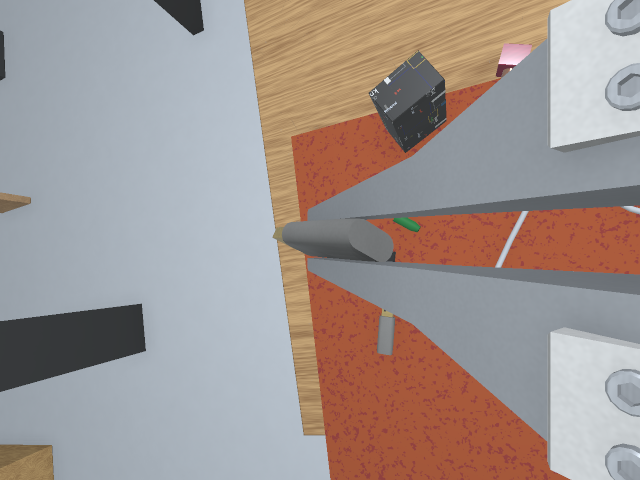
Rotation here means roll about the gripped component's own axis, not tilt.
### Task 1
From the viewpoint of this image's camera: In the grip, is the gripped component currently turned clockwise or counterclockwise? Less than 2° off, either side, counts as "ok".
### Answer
Clockwise
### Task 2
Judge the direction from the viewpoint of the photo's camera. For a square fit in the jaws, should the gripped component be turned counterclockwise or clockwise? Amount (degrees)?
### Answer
Counterclockwise, 25°
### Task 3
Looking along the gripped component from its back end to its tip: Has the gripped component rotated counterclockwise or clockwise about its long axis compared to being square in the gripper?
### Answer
Clockwise
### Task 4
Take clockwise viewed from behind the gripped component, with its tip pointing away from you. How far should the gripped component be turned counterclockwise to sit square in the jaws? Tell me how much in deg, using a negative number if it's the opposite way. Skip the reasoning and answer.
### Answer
+25
